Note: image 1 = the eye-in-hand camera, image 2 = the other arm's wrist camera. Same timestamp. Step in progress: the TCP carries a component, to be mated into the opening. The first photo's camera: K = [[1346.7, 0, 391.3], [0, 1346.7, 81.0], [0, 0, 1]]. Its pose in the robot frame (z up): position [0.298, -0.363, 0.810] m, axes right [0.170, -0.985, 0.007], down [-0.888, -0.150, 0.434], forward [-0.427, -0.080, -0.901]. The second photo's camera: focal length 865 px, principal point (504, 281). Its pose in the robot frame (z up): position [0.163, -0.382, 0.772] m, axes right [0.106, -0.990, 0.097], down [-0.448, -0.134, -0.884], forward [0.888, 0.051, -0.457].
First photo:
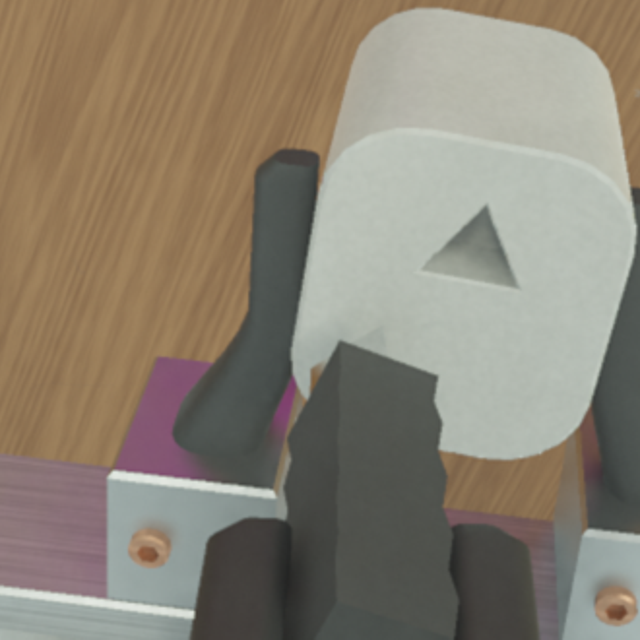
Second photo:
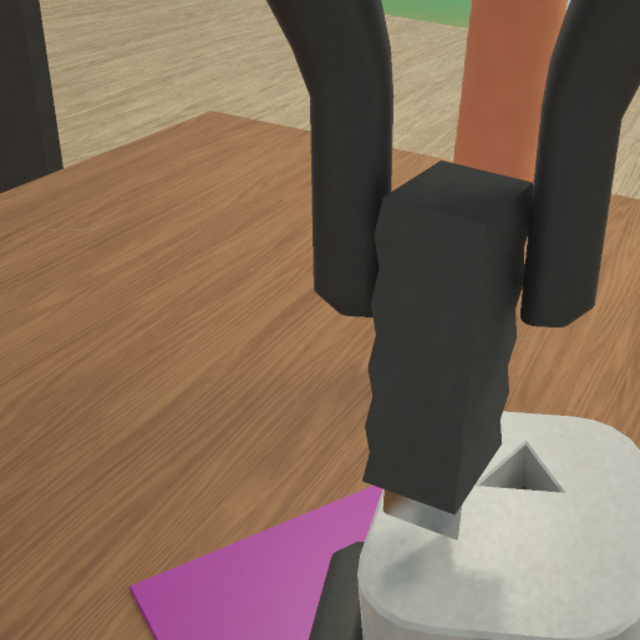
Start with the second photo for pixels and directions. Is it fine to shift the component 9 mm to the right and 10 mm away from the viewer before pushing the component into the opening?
Not yet. Tilt the component's back end 6° to the left, pivoting on its tip. Twist it 15° anticlockwise, as seen from its back end. Then make that move, and guide it straight in.
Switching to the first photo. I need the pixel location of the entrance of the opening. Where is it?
(474, 256)
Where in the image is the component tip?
(361, 361)
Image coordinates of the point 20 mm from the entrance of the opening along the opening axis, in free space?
(467, 403)
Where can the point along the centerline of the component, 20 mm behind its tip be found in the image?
(362, 527)
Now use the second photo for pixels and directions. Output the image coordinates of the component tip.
(430, 512)
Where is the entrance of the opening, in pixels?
(521, 471)
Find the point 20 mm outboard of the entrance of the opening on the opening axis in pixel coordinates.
(525, 307)
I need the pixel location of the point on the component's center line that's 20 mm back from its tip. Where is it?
(447, 332)
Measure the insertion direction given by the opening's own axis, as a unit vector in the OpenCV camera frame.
[-0.01, 0.89, 0.45]
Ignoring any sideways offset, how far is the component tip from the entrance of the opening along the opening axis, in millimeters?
3 mm
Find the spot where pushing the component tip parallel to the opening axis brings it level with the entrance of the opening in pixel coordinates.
(431, 537)
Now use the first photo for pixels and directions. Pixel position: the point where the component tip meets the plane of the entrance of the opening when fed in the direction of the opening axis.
(365, 340)
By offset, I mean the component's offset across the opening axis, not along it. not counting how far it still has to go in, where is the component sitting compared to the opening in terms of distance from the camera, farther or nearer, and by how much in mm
farther, 10 mm
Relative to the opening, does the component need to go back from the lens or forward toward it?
Forward toward the lens, 10 mm.
